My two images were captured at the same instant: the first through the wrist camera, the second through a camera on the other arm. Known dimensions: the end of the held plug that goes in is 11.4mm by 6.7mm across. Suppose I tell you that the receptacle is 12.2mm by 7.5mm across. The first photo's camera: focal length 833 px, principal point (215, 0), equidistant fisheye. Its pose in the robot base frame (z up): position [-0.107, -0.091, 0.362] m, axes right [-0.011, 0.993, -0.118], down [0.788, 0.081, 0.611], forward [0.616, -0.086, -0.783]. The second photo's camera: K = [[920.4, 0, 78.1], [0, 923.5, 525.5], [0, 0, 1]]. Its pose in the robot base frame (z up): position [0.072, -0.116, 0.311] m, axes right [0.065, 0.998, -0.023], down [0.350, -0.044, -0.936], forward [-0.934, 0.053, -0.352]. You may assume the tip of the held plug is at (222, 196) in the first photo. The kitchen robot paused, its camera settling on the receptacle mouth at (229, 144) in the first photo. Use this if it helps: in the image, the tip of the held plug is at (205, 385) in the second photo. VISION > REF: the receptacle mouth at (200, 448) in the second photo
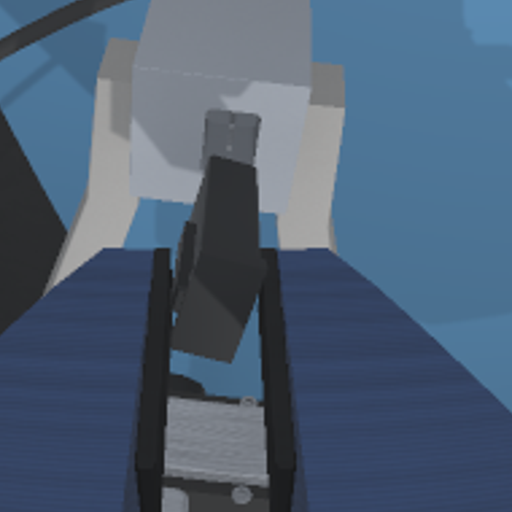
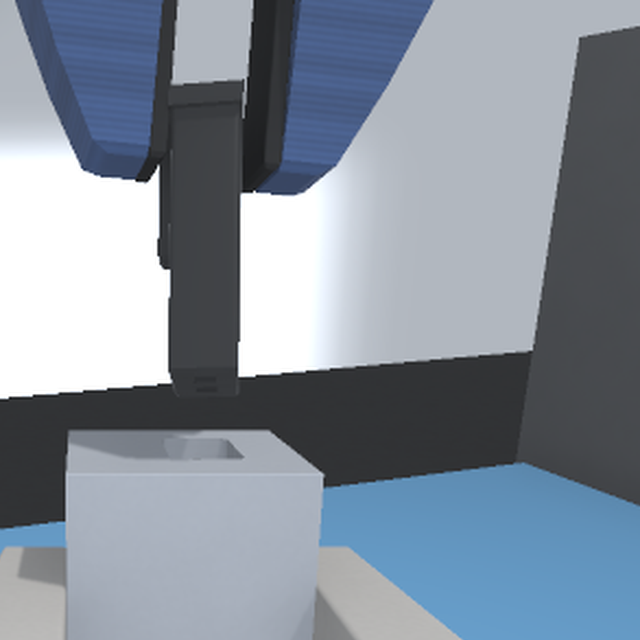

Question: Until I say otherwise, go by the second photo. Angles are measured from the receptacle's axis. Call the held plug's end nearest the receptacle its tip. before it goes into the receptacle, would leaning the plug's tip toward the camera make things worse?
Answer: yes

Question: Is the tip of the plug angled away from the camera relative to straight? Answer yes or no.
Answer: no

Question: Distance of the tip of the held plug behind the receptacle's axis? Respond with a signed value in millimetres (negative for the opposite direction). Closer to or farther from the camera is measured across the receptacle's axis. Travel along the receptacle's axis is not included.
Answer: -3

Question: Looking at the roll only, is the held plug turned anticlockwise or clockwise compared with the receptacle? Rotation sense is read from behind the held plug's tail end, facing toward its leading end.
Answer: clockwise

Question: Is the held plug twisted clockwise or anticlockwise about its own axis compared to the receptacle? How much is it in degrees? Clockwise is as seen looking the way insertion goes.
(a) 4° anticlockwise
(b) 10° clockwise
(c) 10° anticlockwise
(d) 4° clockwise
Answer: b

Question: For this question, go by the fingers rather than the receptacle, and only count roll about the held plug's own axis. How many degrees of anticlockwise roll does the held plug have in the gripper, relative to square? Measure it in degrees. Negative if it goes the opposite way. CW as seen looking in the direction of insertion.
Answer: -16

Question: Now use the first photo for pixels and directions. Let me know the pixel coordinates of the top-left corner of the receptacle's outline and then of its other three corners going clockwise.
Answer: (206, 108), (261, 114), (251, 178), (200, 172)

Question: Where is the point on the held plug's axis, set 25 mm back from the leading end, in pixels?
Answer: (217, 296)

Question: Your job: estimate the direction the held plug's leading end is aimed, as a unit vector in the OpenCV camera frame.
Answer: [0.03, -0.22, 0.97]

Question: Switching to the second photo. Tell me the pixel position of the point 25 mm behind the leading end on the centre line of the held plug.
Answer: (207, 143)

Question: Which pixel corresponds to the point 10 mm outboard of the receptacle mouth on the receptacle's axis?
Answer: (203, 351)

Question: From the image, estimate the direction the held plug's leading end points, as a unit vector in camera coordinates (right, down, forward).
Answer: [-0.02, 1.00, -0.08]

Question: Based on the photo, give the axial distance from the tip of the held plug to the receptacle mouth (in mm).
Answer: 7 mm

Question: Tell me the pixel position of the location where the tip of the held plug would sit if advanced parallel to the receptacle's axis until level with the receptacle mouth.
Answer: (202, 454)

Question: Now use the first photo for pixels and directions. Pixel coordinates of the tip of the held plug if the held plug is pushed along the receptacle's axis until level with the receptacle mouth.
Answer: (226, 161)

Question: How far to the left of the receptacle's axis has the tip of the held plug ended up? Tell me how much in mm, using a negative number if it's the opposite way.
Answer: 0
